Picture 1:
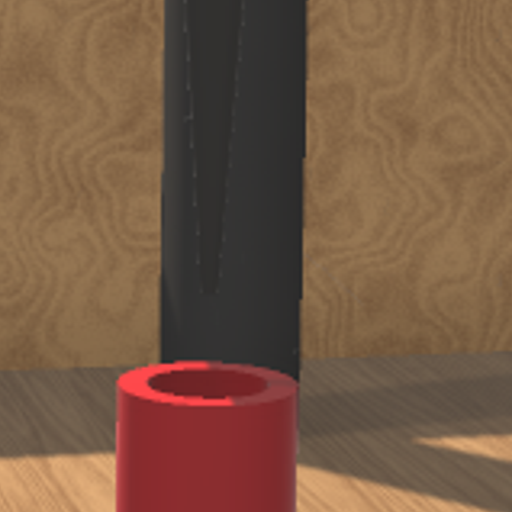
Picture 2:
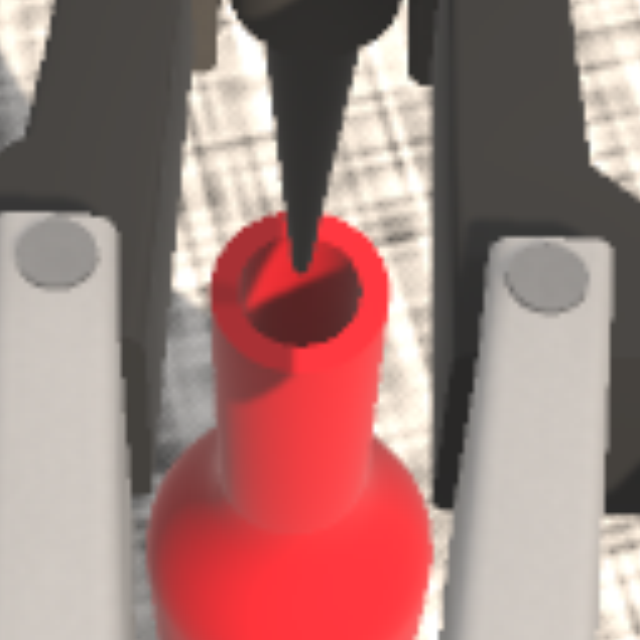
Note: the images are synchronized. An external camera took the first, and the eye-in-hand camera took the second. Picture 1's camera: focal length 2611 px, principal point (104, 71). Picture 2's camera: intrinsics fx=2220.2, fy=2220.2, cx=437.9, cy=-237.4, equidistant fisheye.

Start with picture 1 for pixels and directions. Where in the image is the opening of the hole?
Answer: (208, 383)

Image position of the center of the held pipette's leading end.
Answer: (209, 292)

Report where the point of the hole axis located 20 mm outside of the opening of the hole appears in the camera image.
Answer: (211, 188)

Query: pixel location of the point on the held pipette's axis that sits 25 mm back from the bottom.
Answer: (213, 47)

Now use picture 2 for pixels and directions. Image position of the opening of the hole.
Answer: (300, 290)

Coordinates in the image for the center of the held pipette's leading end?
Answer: (301, 266)

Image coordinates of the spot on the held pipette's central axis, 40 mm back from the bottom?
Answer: (311, 57)

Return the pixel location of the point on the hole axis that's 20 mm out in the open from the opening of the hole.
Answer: (304, 201)

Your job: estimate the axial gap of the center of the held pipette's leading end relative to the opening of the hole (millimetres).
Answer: 9 mm

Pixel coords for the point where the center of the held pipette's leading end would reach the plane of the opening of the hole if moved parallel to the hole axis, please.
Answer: (299, 304)

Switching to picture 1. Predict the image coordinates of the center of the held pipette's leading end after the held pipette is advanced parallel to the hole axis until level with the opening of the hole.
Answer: (207, 379)

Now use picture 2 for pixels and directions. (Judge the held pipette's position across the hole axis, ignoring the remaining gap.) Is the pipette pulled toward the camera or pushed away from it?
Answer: pulled

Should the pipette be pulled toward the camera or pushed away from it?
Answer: pushed
